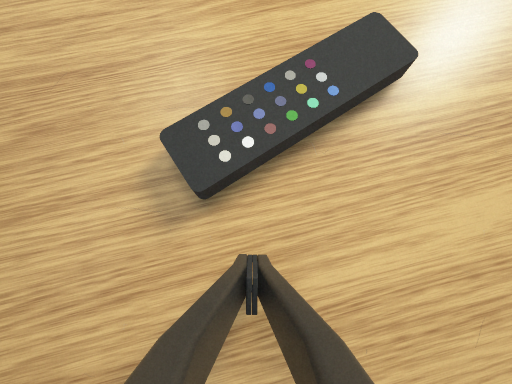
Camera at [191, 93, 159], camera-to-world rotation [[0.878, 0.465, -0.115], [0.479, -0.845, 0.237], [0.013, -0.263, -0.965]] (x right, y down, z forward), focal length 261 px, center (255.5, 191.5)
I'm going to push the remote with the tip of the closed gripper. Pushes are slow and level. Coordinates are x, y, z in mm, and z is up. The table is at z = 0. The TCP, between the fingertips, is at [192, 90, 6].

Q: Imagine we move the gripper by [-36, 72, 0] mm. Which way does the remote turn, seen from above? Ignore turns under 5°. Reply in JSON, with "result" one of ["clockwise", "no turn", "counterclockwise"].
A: {"result": "clockwise"}
